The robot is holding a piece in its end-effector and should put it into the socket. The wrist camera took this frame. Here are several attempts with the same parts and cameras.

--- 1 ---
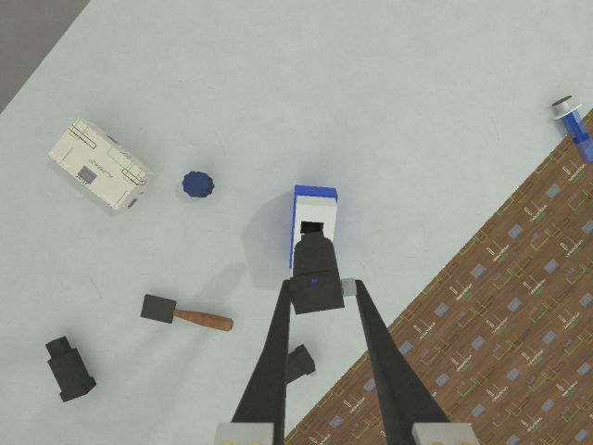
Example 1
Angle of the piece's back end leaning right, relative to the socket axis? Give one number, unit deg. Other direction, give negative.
0
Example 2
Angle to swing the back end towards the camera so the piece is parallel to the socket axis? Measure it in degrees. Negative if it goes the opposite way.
0
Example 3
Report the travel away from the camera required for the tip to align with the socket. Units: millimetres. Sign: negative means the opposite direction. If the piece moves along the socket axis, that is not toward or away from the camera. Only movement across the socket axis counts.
6
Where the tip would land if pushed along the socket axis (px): (312, 222)
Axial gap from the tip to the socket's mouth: 31 mm

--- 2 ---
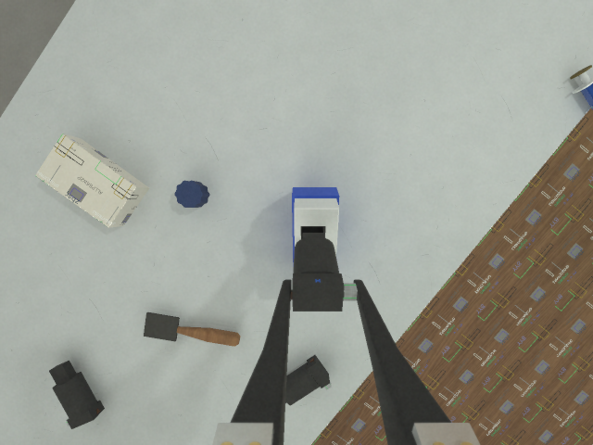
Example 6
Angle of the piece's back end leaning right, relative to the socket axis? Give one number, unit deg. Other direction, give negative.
0
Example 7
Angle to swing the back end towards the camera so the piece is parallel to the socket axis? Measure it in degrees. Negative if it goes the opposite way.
0
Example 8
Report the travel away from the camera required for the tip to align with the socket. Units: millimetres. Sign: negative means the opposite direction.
0
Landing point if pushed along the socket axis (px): (313, 233)
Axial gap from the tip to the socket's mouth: 9 mm

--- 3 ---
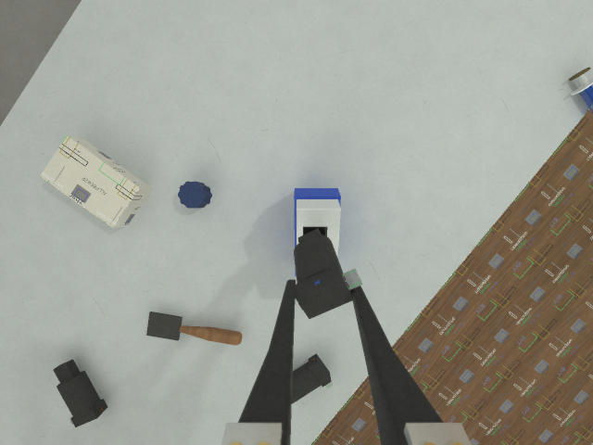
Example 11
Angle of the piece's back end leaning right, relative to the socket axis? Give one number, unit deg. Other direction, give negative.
5
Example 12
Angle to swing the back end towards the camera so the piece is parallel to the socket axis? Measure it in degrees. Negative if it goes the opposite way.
1
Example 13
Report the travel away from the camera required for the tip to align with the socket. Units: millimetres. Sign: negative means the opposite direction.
3
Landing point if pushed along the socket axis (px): (310, 230)
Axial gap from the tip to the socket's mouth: 12 mm

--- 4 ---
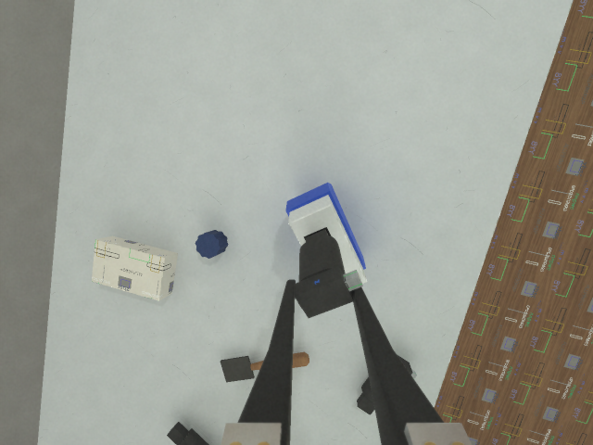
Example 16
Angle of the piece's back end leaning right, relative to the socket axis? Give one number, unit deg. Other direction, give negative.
0
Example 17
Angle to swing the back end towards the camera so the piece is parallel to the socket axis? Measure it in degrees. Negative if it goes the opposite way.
0
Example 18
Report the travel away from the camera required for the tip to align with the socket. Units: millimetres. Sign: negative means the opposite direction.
0
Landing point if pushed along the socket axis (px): (318, 237)
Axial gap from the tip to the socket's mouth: 0 mm

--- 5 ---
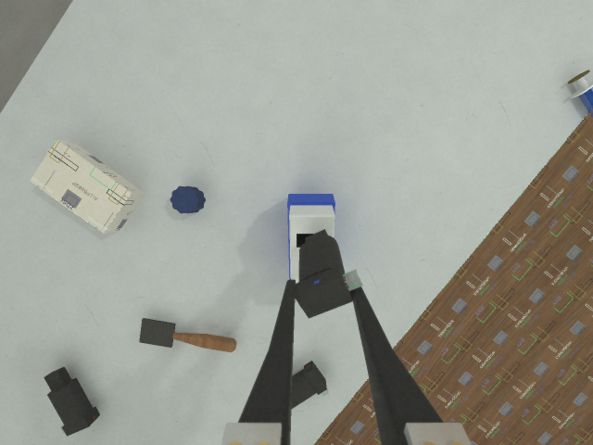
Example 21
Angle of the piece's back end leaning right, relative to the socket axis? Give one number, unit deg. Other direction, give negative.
0
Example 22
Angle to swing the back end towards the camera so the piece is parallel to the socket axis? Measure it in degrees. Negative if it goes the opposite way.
0
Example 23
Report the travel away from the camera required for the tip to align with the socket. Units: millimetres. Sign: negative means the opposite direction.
4
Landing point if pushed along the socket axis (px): (317, 235)
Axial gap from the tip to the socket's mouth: 4 mm

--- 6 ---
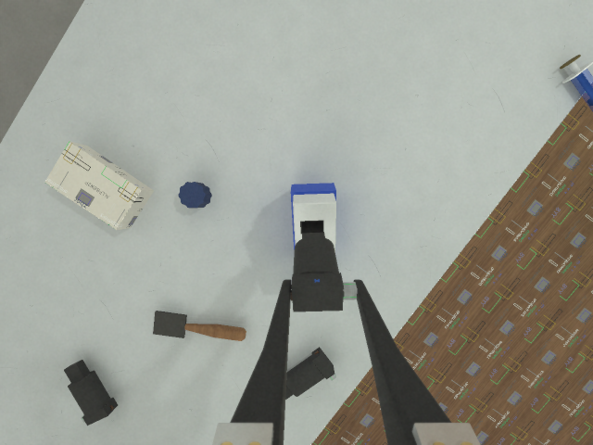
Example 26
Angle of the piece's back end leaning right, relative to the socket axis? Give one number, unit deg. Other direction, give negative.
0
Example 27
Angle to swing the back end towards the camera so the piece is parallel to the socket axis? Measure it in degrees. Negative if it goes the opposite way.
0
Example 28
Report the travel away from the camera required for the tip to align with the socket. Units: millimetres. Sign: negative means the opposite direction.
0
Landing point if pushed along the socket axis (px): (312, 227)
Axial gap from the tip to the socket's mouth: 20 mm

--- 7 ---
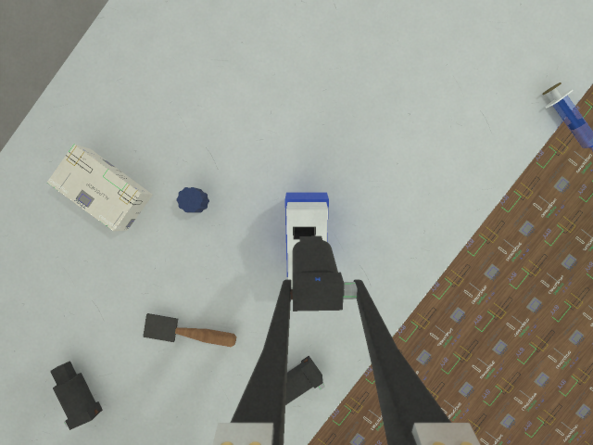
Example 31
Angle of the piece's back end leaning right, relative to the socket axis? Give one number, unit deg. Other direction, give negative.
2
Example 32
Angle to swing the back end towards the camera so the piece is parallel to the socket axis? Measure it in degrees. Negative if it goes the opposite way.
0
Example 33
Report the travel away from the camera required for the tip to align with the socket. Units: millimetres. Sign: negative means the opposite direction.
4
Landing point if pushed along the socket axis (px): (309, 229)
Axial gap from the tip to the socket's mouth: 26 mm

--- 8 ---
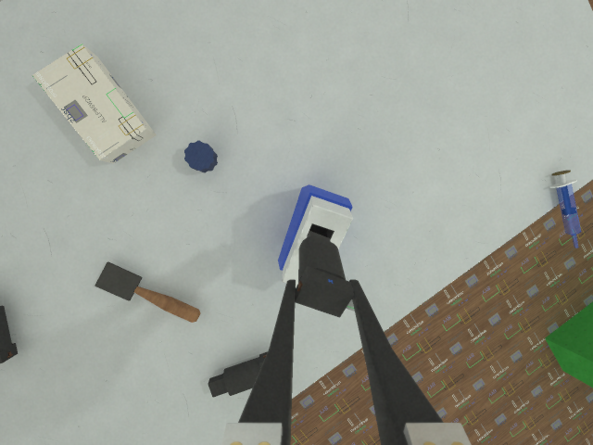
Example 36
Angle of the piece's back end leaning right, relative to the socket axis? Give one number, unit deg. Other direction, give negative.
0
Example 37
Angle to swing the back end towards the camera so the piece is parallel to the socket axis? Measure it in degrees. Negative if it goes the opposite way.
0
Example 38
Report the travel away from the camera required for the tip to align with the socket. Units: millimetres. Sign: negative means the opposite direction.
2
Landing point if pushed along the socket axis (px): (316, 232)
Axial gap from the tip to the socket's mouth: 13 mm
